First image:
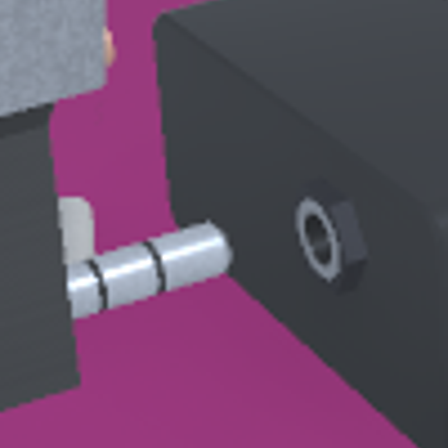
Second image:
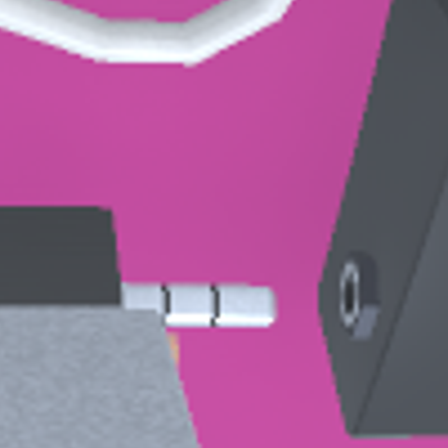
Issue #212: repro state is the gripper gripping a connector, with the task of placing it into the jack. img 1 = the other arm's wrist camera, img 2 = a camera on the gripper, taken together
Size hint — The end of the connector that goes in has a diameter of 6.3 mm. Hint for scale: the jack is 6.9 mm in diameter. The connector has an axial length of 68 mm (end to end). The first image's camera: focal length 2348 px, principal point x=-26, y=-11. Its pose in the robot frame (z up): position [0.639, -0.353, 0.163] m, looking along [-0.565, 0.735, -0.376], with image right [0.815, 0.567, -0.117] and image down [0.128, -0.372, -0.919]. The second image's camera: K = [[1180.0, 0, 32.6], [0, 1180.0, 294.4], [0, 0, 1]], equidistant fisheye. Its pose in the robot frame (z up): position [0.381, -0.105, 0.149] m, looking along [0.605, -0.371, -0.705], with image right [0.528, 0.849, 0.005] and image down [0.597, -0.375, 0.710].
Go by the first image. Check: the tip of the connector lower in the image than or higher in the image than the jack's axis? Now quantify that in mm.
Higher, 2.6 mm
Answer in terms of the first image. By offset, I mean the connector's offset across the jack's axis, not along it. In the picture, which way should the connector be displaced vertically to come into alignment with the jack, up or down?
Down
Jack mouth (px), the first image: x=318, y=239
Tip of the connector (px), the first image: x=221, y=245
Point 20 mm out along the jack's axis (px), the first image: x=170, y=284
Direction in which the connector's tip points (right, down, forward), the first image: [0.92, -0.24, 0.30]
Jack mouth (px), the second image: x=349, y=293
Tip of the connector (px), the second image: x=272, y=306
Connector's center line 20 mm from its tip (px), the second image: x=143, y=304
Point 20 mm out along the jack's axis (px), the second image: x=225, y=291
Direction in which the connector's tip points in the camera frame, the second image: [1.00, 0.02, 0.02]
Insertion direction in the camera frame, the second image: [1.00, 0.02, 0.02]
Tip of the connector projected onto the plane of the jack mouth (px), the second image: x=353, y=308
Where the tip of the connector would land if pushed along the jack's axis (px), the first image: x=316, y=216
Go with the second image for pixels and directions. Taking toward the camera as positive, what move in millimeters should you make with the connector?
-2.2 mm
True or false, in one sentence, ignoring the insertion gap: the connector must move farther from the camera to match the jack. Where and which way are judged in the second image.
True, it must move farther from the camera.
